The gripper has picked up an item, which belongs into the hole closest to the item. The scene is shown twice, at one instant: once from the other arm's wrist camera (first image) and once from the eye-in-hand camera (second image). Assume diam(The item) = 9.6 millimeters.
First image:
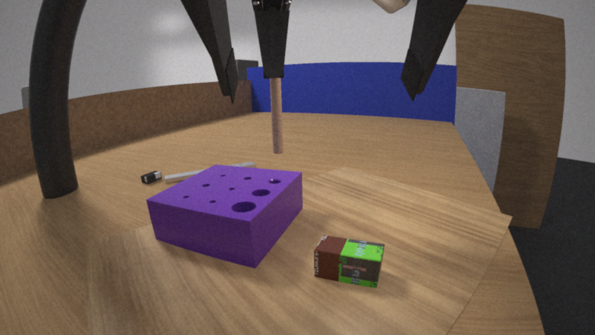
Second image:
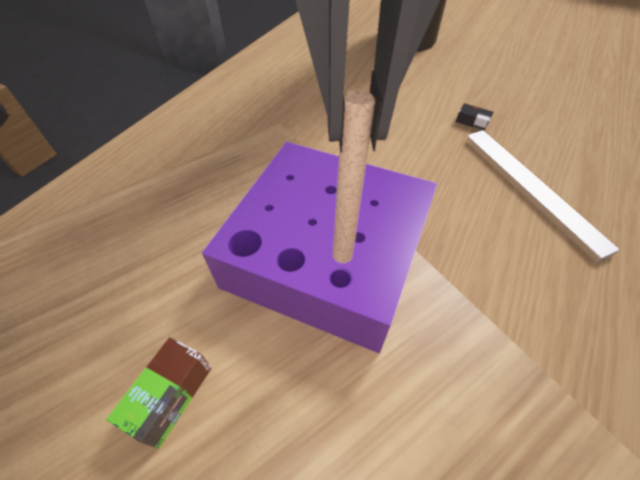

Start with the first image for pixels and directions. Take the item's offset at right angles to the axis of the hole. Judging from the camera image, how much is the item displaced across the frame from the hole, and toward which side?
4.5 mm toward the right

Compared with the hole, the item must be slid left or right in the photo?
Left
